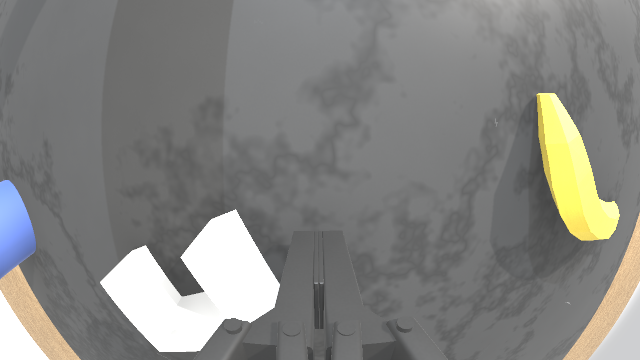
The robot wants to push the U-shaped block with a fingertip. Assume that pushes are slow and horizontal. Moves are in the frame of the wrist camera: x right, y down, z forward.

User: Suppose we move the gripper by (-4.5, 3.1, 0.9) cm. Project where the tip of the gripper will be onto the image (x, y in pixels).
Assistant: (234, 298)

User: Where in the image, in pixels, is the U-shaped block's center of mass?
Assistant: (196, 301)

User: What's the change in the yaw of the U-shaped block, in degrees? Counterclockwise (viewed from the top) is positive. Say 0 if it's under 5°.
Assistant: -19
